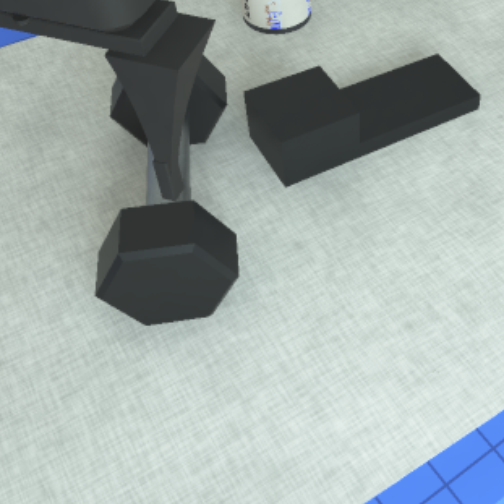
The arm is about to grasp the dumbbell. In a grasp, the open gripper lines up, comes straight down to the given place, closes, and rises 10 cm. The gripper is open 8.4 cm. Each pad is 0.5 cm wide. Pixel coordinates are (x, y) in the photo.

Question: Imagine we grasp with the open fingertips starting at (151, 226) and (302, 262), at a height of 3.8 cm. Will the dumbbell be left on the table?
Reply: Yes.
